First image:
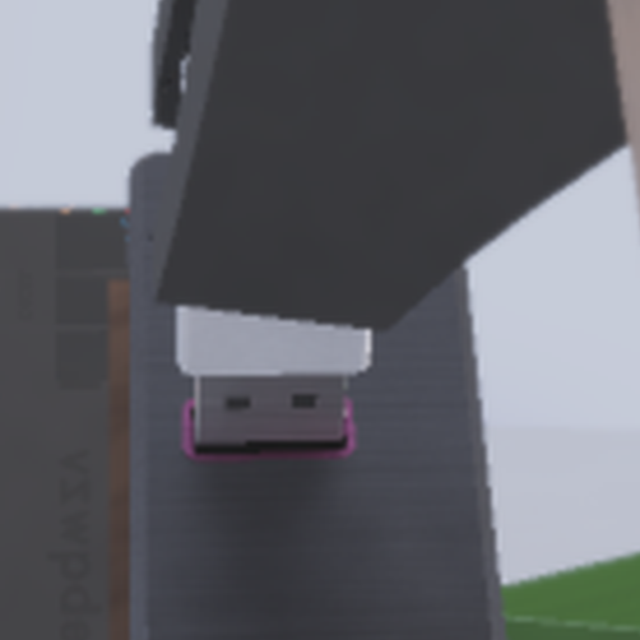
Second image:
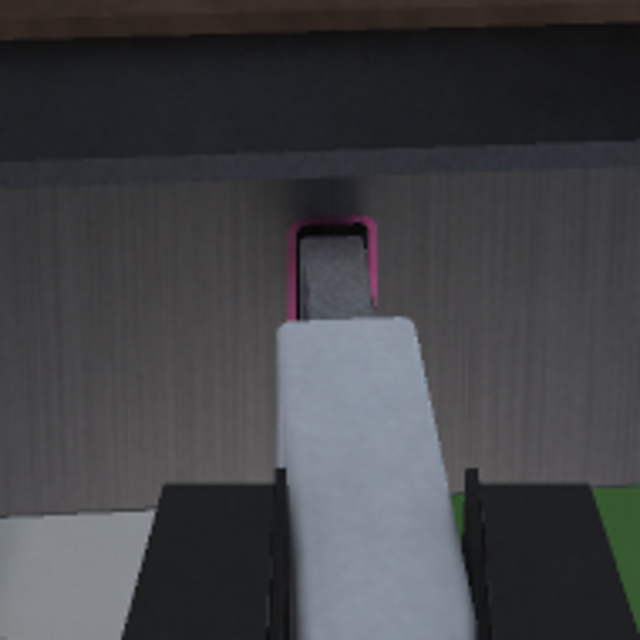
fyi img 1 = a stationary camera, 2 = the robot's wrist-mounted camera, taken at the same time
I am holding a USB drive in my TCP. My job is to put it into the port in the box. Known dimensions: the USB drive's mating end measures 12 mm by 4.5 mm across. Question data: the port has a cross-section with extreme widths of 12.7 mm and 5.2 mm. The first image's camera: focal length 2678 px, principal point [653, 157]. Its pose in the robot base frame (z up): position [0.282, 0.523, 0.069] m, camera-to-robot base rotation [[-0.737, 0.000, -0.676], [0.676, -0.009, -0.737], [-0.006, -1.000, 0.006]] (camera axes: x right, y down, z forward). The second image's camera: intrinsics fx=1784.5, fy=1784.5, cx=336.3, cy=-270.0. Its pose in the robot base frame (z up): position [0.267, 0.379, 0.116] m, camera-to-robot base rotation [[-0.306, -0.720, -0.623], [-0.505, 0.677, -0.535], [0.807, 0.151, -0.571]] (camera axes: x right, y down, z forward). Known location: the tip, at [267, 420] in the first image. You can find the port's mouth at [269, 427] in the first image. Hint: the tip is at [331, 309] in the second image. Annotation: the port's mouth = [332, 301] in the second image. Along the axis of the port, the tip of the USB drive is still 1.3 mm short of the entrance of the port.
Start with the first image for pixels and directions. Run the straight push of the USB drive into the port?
Yes. It's lined up and straight, so guide it straight in.

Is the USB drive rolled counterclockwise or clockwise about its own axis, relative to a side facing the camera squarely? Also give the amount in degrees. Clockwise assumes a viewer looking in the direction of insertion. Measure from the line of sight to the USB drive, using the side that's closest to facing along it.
5° counterclockwise
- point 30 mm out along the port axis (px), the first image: [282, 192]
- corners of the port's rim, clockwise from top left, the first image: [190, 404], [344, 400], [347, 451], [192, 455]
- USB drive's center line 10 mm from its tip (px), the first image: [272, 347]
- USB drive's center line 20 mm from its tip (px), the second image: [355, 493]
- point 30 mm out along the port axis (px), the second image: [372, 596]
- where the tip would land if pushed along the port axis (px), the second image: [329, 299]
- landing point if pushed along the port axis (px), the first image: [267, 429]
